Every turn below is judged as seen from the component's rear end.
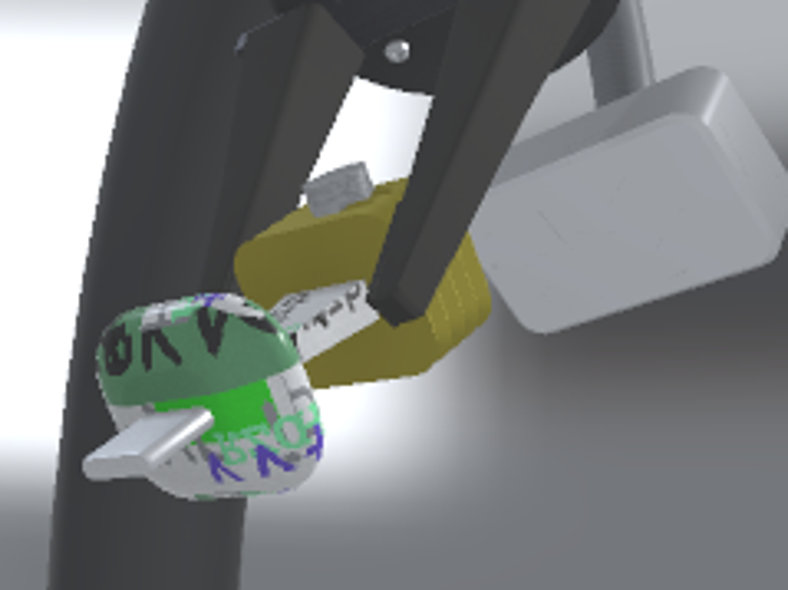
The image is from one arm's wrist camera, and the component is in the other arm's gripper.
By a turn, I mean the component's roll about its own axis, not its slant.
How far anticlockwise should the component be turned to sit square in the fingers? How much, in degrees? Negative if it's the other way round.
-5
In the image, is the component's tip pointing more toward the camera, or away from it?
toward
